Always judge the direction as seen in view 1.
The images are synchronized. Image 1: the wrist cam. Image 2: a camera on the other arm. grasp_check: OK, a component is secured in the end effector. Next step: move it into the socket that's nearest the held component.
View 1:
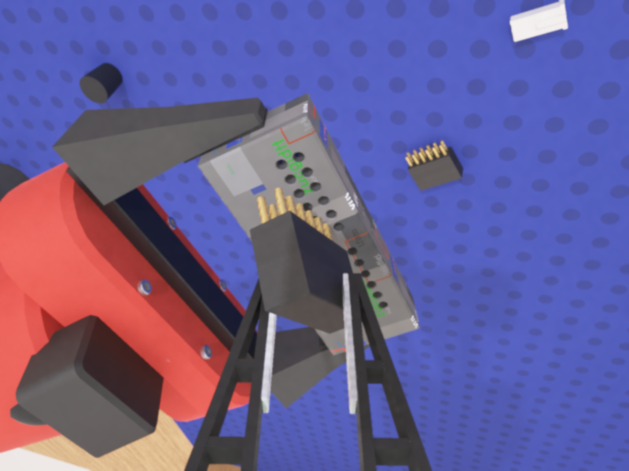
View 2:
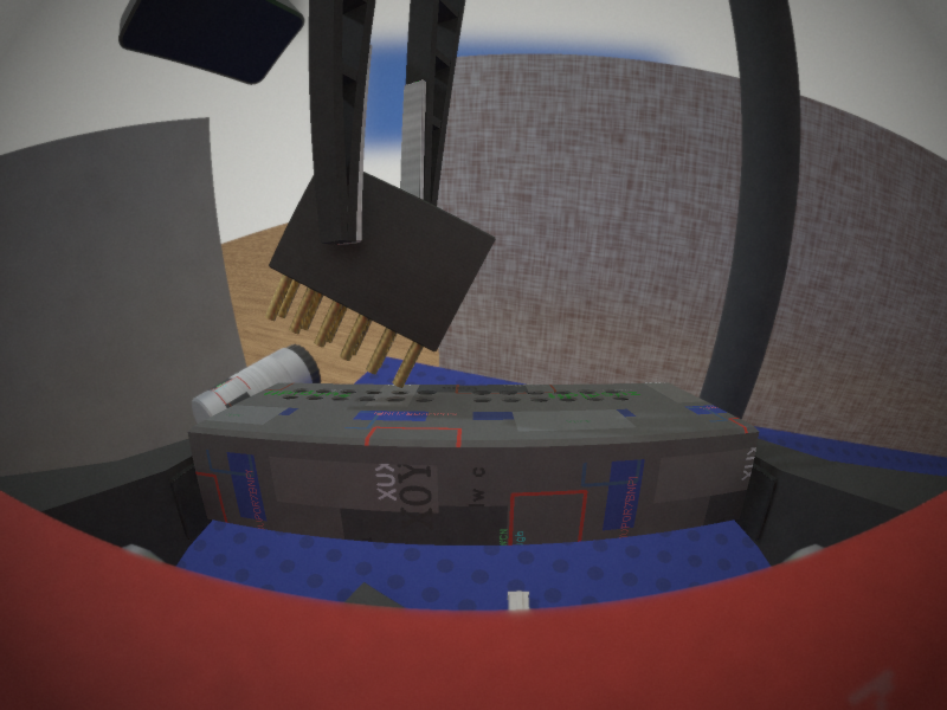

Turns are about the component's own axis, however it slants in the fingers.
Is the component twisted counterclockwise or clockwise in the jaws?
counterclockwise
